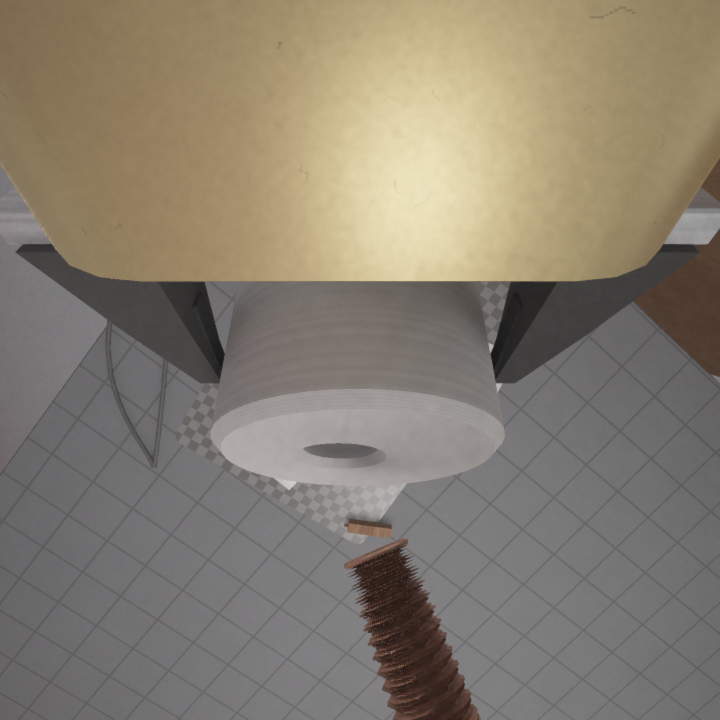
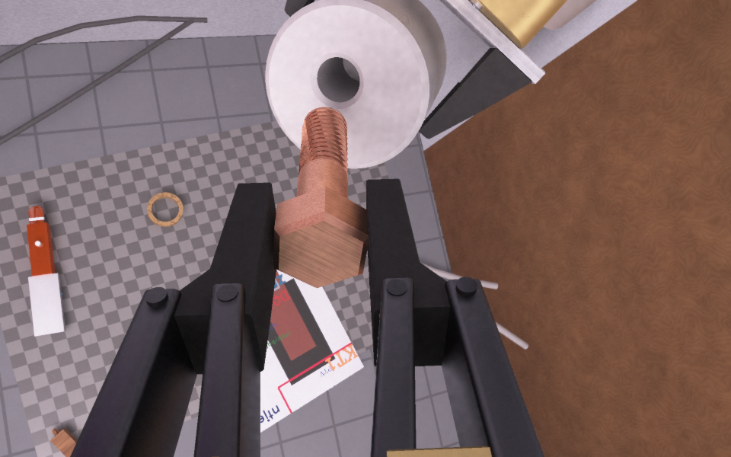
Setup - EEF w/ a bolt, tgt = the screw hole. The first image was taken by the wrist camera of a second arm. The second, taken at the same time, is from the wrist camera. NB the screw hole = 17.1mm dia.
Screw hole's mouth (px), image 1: x=340, y=457
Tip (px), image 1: x=375, y=550
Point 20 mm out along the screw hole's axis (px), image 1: x=338, y=555
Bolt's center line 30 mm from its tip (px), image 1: x=434, y=713
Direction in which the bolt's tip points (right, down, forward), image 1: [-0.36, -0.83, 0.44]
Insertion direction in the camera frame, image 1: [0.00, -0.88, 0.48]
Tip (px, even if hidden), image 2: x=325, y=125
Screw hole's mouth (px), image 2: x=336, y=81
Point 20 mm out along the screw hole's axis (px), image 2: x=320, y=94
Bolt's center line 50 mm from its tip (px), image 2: x=321, y=216
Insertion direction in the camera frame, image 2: [0.24, -0.46, 0.86]
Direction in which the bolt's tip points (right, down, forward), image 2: [-0.04, -0.67, 0.75]
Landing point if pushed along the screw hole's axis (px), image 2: x=339, y=111
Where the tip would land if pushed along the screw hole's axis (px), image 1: x=373, y=466
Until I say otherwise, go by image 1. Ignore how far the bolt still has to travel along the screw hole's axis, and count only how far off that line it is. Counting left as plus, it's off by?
-7.9 mm
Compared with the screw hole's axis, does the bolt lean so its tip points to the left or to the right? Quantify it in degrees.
Left, 21°
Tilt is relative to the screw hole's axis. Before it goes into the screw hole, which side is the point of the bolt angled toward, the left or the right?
It's angled toward the left.
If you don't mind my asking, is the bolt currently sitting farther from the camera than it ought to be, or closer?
farther
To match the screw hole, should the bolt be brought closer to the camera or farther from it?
Closer
